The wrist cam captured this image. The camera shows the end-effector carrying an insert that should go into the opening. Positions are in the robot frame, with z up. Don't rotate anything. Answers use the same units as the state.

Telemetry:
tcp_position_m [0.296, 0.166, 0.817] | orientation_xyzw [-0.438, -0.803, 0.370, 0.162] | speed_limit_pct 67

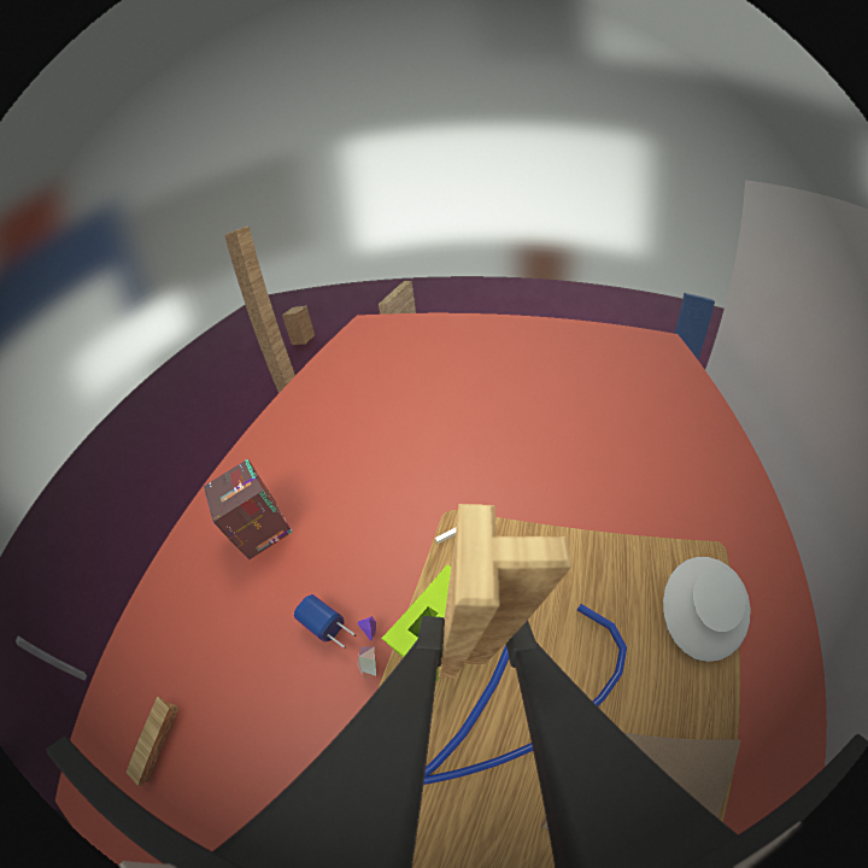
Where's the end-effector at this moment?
[0.296, 0.166, 0.817]

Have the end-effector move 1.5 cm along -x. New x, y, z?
[0.281, 0.166, 0.817]

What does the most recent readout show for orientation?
[-0.438, -0.803, 0.370, 0.162]
